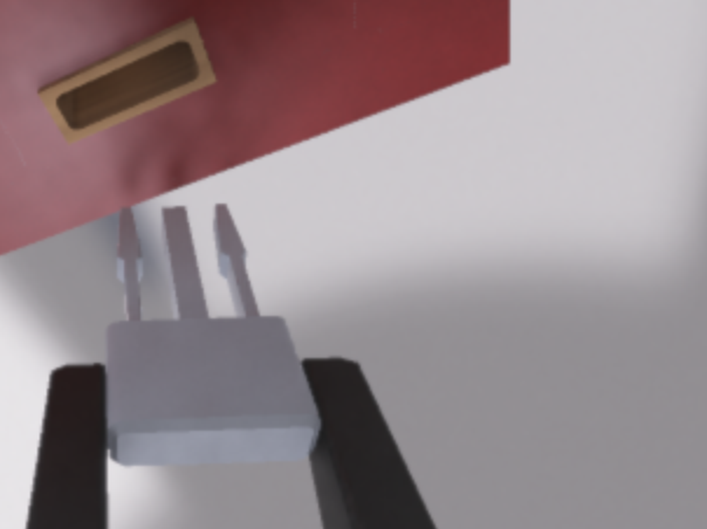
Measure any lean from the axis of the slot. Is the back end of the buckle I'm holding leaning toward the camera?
Yes.

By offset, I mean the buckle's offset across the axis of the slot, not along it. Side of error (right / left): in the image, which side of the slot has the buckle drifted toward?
Right

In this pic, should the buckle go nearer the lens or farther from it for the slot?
Nearer

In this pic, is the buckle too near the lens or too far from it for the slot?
Too far

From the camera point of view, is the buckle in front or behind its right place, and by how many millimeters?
Behind, 22 mm

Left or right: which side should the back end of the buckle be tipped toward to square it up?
Left

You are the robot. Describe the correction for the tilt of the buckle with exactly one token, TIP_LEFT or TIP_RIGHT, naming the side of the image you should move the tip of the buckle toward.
TIP_RIGHT

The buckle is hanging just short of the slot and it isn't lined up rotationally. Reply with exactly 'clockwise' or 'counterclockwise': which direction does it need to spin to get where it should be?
counterclockwise

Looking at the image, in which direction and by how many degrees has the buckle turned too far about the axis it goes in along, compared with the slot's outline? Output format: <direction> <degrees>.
clockwise 24

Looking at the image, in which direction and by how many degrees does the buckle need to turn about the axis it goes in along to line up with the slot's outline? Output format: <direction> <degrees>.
counterclockwise 24
